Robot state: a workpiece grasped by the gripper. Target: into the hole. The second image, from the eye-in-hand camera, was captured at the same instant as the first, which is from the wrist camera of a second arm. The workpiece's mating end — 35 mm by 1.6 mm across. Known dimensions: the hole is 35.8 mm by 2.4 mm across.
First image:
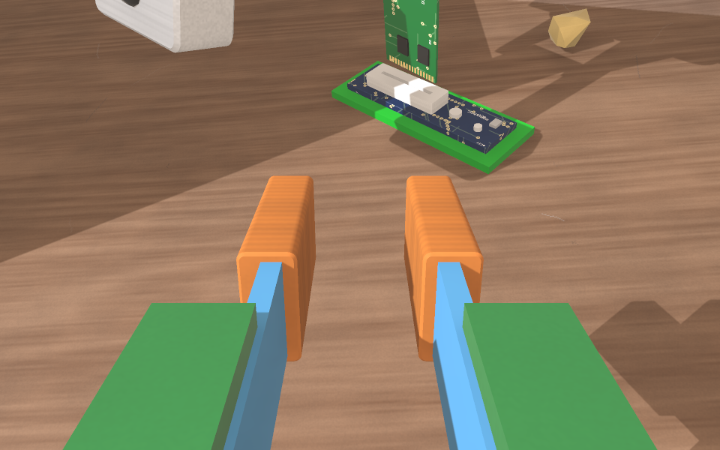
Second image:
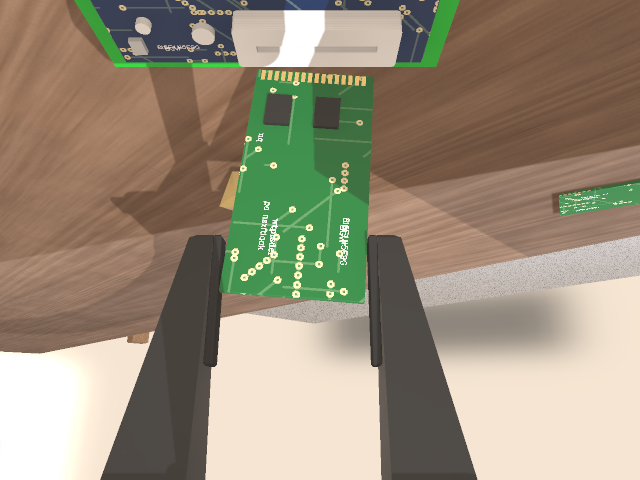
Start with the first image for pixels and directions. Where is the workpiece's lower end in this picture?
[411, 70]
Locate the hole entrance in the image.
[406, 82]
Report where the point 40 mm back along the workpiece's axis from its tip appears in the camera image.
[410, 5]
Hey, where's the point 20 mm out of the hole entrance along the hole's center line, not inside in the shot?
[405, 50]
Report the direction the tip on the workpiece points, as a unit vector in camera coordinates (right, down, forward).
[0.08, 0.61, 0.79]
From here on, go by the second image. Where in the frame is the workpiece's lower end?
[315, 74]
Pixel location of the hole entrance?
[317, 49]
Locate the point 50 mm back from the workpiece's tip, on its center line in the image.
[299, 223]
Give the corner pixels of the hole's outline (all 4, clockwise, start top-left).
[256, 46], [377, 46], [376, 52], [257, 52]
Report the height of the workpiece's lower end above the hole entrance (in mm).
5.5 mm
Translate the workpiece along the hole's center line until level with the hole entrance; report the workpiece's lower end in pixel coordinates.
[315, 59]
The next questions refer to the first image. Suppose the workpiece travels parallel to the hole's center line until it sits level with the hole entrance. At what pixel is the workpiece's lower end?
[411, 79]
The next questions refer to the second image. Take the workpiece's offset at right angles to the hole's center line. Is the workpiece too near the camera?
No
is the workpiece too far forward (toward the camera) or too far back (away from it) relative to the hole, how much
too far back, 4.2 mm
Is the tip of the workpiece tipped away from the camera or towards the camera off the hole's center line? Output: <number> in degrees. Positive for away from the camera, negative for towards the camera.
4.7
